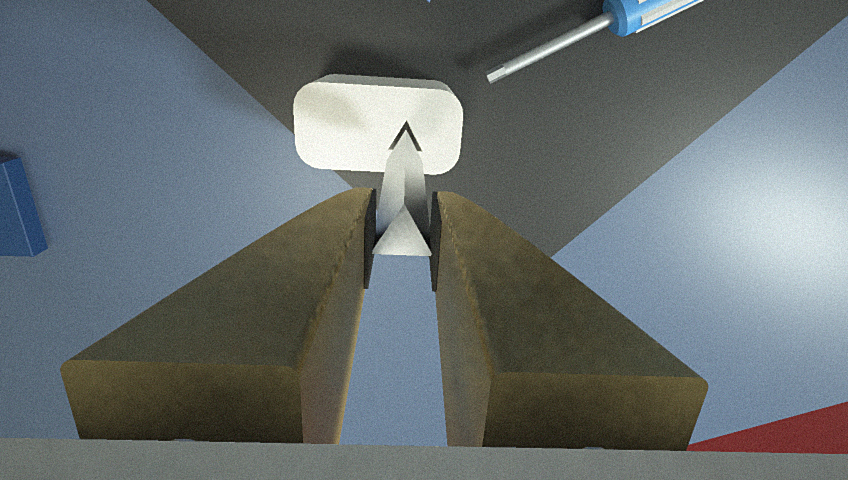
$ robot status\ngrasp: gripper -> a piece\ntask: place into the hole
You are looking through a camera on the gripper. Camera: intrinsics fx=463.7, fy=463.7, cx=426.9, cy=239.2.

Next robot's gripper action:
It's lined up and straight, so push it straight in.
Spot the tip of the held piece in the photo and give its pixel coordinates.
[405, 150]
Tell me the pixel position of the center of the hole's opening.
[405, 140]
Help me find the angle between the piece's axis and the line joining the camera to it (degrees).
13°
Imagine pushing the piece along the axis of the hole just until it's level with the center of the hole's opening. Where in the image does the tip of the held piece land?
[405, 140]
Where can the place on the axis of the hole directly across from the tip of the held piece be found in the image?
[404, 150]
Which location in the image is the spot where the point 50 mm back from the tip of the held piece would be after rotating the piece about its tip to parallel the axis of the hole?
[403, 182]
